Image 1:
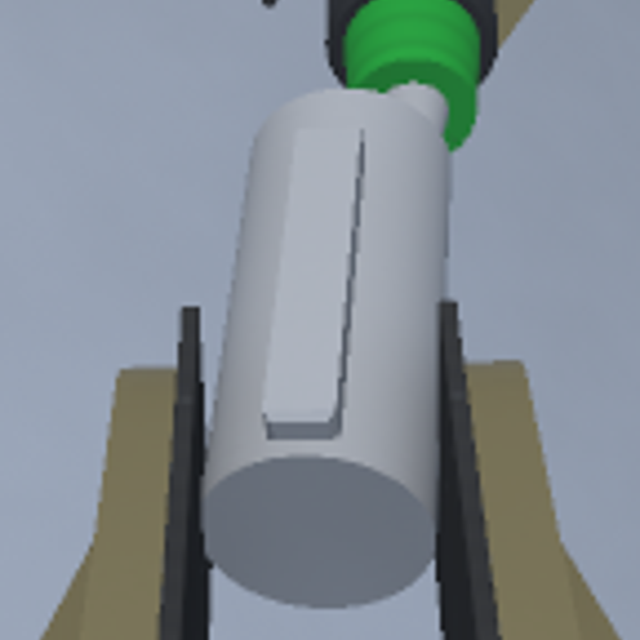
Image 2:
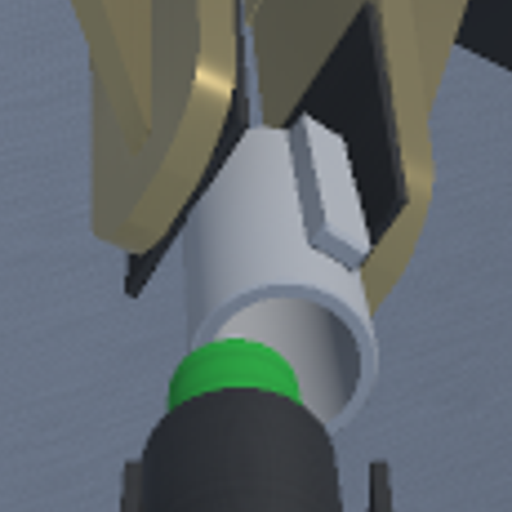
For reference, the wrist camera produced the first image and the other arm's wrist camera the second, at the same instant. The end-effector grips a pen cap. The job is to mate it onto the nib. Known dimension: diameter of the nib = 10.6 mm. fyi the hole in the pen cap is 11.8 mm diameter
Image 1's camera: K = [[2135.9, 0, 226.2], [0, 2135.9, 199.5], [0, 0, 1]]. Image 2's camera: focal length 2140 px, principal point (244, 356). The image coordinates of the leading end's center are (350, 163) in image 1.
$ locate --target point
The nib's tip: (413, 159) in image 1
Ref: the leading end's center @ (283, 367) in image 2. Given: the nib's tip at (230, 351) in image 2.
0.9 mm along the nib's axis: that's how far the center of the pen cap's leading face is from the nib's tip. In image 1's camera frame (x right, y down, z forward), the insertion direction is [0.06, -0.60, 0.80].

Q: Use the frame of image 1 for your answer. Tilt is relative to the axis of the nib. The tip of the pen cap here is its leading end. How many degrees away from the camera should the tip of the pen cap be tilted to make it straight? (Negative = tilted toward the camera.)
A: 5°
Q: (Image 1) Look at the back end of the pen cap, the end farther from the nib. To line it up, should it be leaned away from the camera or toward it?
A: Toward it
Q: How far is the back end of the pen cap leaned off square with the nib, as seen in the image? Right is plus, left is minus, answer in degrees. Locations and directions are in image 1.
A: -3°
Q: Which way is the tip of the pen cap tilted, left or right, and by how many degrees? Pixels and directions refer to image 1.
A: Right, 3 degrees
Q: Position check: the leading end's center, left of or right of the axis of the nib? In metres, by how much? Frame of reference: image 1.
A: Left, 0.0046 m
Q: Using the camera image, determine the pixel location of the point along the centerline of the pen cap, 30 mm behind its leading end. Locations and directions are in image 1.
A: (320, 481)
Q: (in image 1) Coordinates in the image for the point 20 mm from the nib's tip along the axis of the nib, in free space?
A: (416, 337)
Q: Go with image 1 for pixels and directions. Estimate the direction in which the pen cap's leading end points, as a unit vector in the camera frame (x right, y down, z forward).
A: [0.10, -0.67, 0.74]
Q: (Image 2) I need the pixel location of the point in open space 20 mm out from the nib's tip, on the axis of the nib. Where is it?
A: (222, 226)
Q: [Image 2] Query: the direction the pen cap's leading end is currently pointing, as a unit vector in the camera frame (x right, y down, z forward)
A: [0.04, 0.43, -0.90]
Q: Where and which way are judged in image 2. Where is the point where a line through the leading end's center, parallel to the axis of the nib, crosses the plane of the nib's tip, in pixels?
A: (284, 373)
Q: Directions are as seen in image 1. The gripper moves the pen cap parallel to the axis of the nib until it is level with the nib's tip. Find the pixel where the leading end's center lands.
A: (350, 156)
